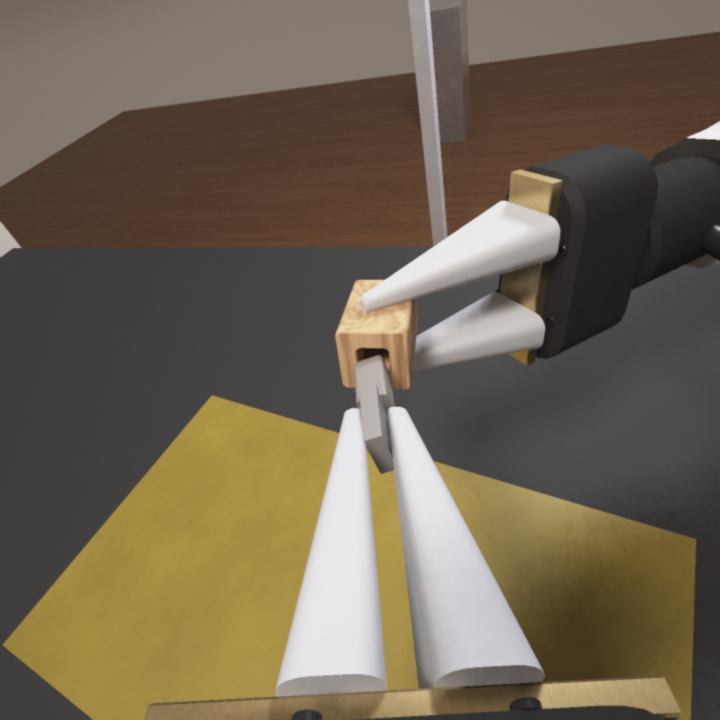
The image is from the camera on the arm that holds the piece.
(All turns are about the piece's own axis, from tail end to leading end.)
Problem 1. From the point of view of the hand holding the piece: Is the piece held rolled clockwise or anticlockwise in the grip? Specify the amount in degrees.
21° anticlockwise
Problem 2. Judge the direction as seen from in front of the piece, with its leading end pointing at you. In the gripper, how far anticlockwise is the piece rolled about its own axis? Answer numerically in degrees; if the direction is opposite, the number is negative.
-21
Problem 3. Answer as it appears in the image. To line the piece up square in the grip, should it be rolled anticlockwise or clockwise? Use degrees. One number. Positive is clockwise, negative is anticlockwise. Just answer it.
21
